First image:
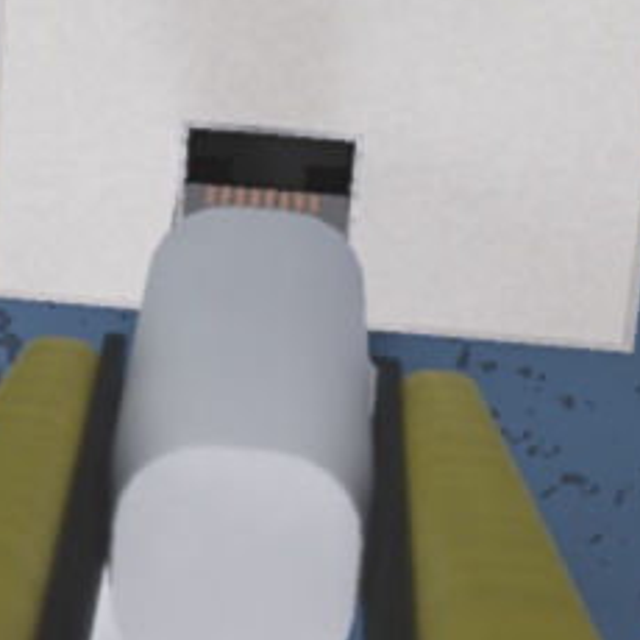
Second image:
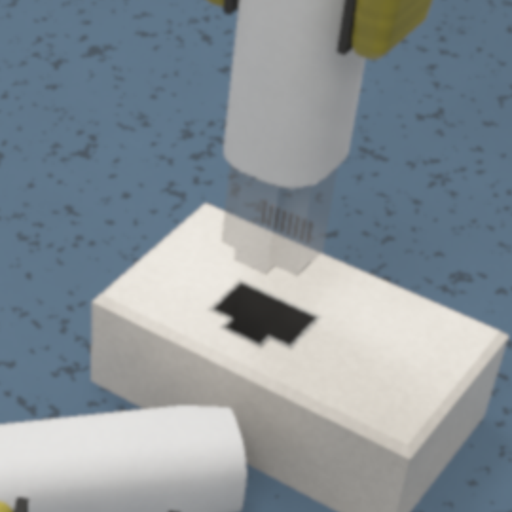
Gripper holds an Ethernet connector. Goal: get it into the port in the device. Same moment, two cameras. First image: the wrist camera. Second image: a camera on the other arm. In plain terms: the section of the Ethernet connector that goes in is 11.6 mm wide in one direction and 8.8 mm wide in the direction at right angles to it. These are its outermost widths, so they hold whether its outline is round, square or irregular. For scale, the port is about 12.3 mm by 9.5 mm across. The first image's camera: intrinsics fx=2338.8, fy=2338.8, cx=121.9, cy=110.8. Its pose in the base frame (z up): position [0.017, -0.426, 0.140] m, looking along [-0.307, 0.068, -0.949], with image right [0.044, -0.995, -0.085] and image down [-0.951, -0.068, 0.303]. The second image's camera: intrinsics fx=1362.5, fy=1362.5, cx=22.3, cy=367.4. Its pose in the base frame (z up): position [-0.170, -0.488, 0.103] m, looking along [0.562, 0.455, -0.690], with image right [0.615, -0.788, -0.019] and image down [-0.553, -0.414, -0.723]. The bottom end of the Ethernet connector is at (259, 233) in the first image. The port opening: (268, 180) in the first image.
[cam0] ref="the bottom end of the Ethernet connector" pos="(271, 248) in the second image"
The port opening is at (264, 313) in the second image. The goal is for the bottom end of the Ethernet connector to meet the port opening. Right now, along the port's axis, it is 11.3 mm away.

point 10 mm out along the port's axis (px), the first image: (264, 228)
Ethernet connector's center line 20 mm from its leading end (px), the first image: (250, 346)
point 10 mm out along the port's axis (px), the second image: (272, 256)
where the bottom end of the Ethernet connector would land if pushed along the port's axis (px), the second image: (262, 312)
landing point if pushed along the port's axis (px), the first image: (263, 179)
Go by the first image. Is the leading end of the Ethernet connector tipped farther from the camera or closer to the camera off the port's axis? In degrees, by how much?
1 deg farther
